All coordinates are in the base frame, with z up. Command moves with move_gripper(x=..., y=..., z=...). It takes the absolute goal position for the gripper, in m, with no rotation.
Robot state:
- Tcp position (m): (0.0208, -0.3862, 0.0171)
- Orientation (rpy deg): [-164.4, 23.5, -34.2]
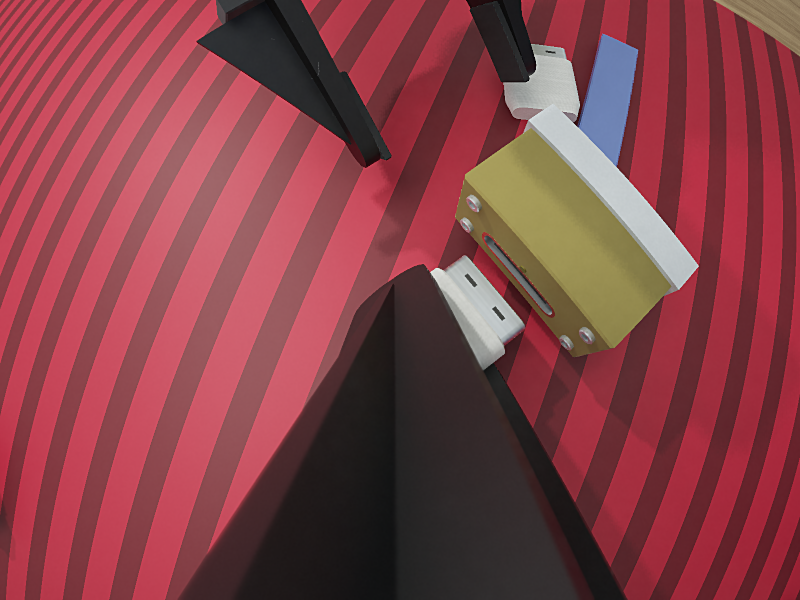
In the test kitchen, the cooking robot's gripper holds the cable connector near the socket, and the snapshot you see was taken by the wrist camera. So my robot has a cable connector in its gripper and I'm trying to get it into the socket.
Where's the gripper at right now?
(0.0208, -0.3862, 0.0171)
